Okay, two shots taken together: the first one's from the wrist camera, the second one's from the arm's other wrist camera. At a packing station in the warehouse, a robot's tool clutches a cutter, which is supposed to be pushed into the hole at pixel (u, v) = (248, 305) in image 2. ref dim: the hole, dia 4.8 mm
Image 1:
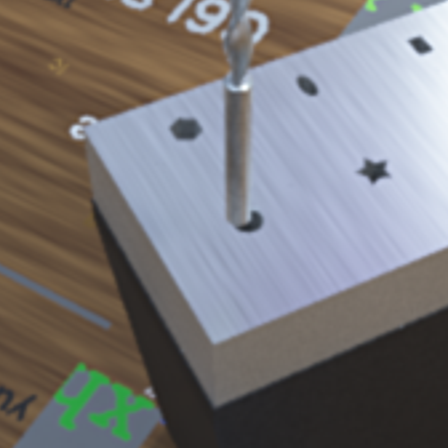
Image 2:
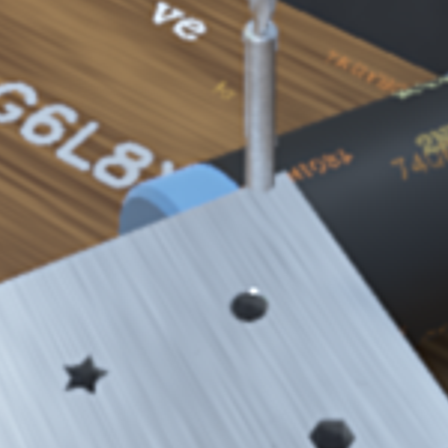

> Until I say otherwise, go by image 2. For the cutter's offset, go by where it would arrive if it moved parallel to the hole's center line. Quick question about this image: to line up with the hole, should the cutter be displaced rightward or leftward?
It should be displaced leftward.

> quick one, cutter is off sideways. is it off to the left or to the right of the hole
to the right

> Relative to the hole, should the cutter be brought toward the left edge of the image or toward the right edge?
It should be brought toward the left edge.

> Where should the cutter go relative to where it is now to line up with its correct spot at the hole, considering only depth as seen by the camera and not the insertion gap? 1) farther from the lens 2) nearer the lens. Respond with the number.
2
